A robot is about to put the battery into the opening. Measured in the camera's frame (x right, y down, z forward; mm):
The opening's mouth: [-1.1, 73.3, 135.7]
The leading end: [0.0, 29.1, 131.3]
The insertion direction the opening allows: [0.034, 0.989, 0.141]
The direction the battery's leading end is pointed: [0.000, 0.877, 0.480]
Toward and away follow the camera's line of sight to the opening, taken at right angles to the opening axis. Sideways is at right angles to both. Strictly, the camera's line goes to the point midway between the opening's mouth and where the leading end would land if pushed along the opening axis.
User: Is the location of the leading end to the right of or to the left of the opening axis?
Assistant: Right
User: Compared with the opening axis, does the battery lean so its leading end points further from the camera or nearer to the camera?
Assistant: Further
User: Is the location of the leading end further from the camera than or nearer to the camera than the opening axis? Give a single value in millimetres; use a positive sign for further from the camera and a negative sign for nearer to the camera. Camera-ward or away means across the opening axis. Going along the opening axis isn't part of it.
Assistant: 1.8
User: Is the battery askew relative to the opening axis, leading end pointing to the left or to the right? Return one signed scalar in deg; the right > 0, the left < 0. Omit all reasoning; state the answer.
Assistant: -1
